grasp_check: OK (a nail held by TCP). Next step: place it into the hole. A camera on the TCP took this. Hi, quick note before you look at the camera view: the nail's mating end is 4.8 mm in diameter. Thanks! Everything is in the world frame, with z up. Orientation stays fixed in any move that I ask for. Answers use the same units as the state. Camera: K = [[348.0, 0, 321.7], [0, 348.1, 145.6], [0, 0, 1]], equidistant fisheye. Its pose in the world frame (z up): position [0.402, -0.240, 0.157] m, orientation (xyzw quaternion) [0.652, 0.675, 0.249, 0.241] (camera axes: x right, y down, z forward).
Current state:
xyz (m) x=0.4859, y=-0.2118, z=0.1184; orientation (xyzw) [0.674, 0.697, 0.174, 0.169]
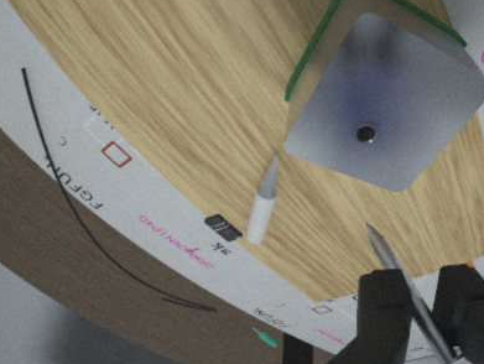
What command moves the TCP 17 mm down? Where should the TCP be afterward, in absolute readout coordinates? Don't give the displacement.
x=0.4859, y=-0.2118, z=0.1014
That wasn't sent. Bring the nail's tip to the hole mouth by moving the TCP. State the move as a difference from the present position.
x=-0.0006, y=0.0037, z=-0.0413
